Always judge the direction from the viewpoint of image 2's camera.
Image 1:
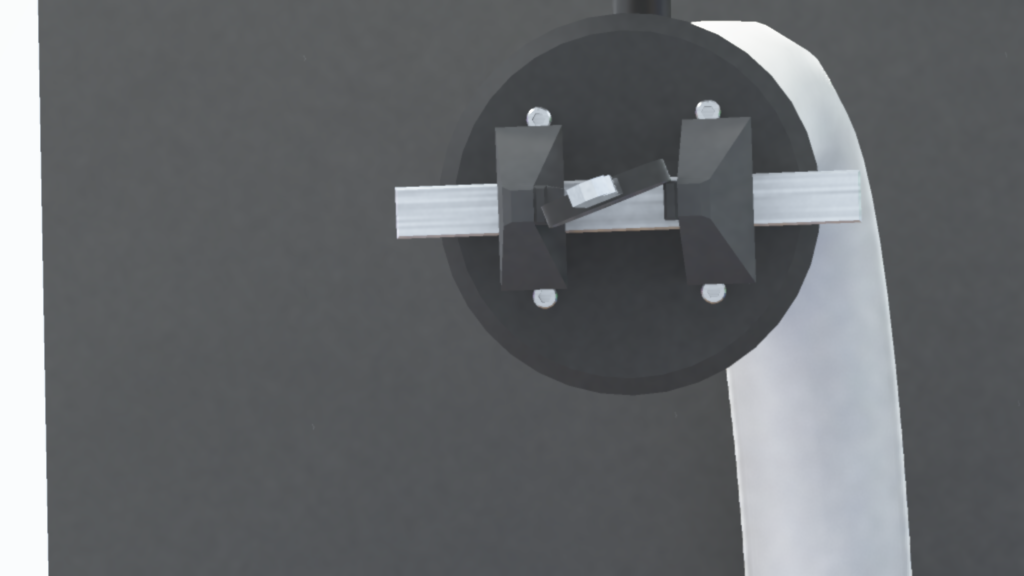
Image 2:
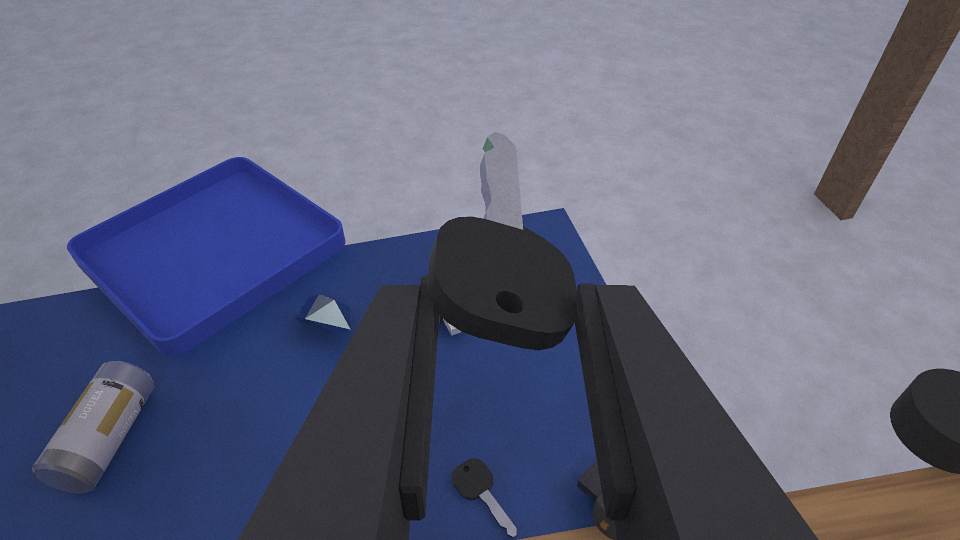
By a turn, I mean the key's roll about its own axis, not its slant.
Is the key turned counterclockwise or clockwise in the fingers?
clockwise
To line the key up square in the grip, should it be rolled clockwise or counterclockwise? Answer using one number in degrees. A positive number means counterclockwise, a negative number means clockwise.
20
